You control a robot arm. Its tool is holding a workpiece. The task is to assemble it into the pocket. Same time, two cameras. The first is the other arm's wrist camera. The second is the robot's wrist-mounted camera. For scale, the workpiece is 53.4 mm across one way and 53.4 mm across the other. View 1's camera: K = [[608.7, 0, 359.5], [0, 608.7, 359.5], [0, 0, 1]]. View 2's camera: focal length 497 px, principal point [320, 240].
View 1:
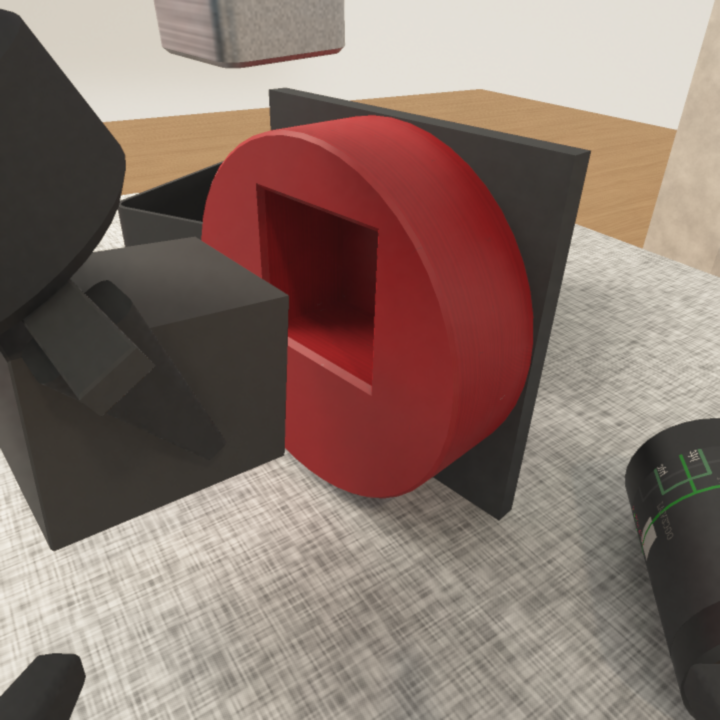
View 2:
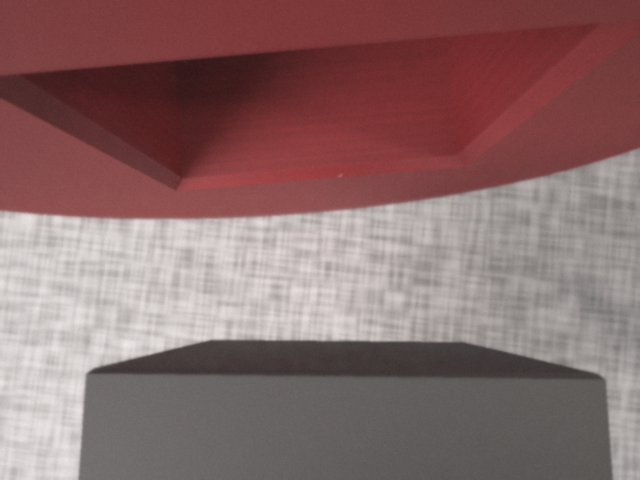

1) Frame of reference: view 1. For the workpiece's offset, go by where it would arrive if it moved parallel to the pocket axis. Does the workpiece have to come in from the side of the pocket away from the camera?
Yes
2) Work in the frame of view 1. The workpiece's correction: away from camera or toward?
Toward the camera.
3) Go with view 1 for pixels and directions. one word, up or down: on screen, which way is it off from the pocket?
down
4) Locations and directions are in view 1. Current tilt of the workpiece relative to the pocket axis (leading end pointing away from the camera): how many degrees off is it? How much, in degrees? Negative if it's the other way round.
-2
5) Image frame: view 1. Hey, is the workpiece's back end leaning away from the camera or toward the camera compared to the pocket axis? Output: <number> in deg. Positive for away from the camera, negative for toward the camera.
+2
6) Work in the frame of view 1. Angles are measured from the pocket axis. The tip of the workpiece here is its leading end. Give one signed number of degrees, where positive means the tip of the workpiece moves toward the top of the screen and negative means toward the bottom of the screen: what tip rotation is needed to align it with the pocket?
6
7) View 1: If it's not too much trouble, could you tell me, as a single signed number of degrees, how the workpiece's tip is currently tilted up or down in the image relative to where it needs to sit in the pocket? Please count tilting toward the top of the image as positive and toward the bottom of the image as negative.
-6°
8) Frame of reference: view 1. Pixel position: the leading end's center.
[240, 343]
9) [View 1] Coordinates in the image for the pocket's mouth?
[313, 288]
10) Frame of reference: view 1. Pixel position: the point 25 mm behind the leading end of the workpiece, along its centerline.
[164, 364]
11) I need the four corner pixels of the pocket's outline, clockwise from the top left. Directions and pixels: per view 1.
[259, 190], [373, 233], [367, 388], [268, 329]
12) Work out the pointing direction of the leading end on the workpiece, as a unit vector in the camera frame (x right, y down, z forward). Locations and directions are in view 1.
[0.77, -0.26, 0.59]
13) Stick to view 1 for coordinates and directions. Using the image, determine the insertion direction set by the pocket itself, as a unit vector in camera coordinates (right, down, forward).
[0.71, -0.36, 0.60]
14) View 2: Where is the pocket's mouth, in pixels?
[316, 140]
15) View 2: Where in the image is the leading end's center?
[338, 350]
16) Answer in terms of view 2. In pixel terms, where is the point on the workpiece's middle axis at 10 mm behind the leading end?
[338, 417]
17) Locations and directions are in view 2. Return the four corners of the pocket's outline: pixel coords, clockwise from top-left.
[2, 85], [619, 31], [458, 165], [183, 188]
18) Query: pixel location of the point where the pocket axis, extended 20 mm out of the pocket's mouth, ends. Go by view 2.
[327, 281]
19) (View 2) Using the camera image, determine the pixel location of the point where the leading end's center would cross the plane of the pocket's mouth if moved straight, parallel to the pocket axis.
[322, 154]
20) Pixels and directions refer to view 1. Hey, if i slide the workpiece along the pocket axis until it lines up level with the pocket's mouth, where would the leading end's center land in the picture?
[315, 312]
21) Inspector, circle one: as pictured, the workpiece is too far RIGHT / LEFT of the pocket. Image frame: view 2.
Right
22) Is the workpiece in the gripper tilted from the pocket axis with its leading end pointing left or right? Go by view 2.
right
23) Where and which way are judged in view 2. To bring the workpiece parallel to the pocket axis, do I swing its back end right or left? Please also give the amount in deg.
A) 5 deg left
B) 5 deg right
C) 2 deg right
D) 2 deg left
B
